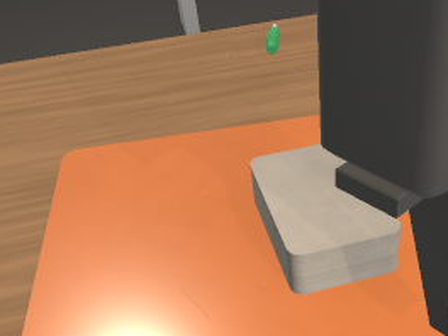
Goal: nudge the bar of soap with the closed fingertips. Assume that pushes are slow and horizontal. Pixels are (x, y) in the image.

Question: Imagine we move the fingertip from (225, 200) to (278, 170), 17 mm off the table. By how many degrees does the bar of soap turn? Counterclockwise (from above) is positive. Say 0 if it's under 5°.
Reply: -25
